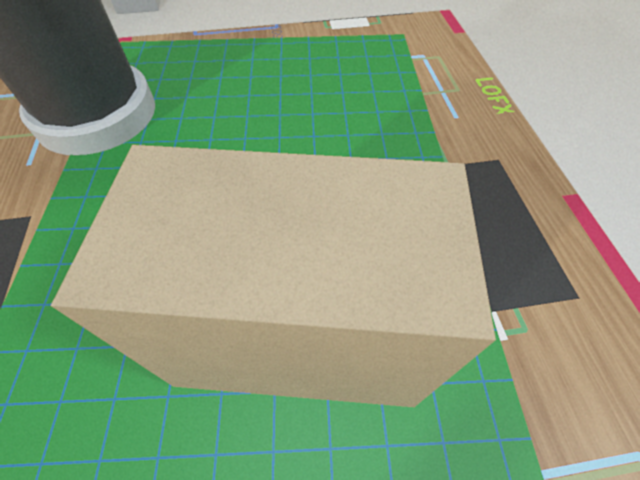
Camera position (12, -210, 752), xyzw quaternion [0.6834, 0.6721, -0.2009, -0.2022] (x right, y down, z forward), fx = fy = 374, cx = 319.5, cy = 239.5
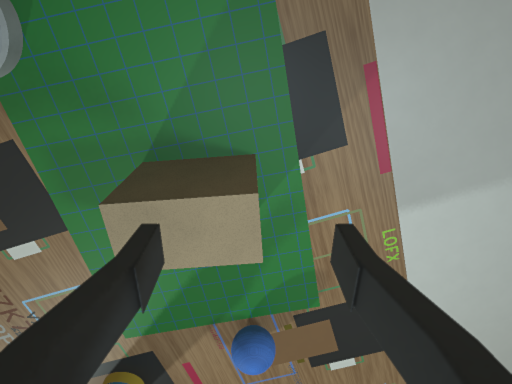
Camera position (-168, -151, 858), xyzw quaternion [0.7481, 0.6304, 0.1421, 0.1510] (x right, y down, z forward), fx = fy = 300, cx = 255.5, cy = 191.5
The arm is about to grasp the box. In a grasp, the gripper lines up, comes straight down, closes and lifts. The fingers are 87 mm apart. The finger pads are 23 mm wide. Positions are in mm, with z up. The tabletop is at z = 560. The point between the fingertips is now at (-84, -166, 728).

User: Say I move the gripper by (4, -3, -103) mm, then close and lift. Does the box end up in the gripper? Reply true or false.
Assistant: false
